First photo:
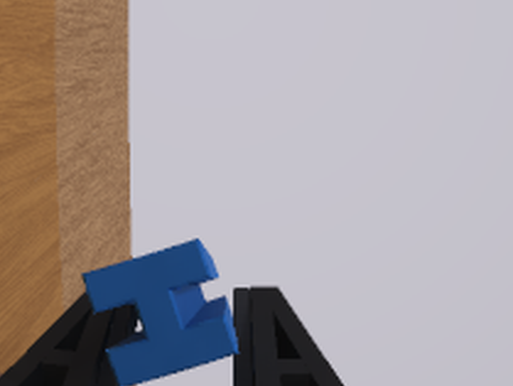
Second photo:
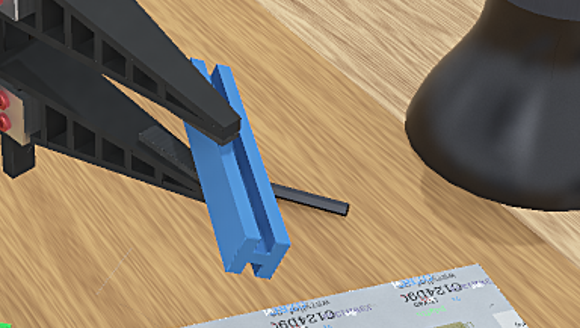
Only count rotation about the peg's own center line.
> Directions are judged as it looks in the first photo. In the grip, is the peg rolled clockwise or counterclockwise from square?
Counterclockwise
